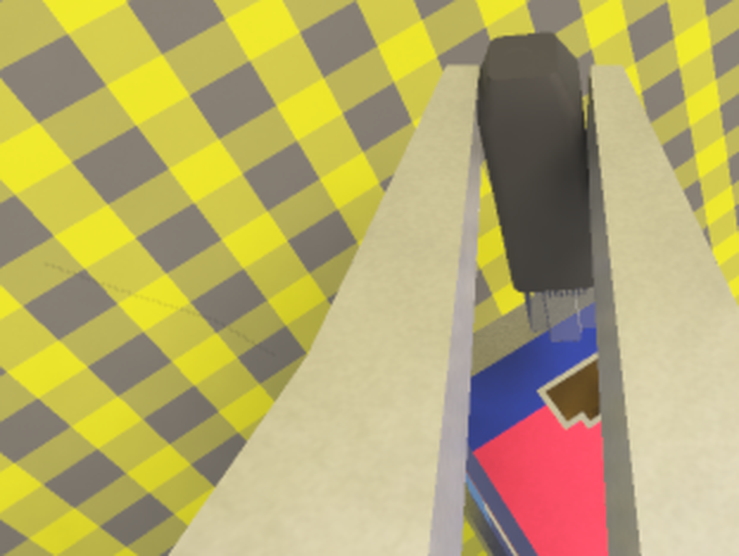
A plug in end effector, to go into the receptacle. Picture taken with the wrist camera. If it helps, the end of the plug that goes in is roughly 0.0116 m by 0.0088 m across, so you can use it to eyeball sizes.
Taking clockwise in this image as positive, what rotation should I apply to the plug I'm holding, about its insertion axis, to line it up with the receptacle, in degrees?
-32°
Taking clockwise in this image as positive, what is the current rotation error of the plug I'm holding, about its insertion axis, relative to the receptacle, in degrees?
+32°
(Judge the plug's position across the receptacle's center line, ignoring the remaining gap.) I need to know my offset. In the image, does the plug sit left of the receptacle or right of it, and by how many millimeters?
Left of it, 1.2 mm
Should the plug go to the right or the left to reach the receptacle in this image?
The right
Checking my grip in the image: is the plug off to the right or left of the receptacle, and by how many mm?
Left, 1.2 mm
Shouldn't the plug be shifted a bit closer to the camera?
Yes
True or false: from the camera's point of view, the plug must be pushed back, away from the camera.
False
